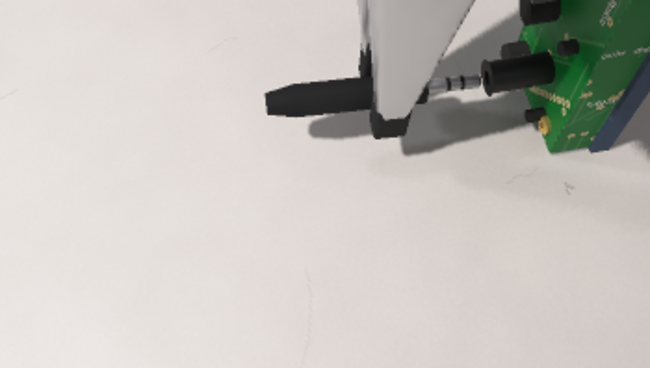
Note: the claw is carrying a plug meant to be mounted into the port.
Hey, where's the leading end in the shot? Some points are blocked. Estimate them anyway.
[479, 80]
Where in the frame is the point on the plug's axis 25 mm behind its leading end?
[379, 91]
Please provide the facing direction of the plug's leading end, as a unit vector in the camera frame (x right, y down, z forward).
[0.99, -0.11, 0.06]
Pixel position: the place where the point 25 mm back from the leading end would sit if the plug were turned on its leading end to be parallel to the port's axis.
[379, 98]
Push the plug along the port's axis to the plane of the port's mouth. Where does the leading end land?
[483, 80]
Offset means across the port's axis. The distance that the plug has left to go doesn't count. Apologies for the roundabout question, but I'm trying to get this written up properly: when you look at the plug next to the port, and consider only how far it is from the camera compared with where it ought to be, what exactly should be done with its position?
Move it closer to the camera
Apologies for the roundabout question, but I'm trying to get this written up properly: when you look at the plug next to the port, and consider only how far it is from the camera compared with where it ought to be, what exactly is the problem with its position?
It's too far from the camera
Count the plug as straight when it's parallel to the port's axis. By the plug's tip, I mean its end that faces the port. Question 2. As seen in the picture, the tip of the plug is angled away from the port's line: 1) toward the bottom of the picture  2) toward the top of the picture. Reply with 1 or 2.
1
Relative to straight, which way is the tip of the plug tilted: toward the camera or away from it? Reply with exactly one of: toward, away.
away
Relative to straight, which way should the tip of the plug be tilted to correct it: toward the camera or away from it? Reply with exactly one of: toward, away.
toward
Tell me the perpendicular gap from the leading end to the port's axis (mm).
3
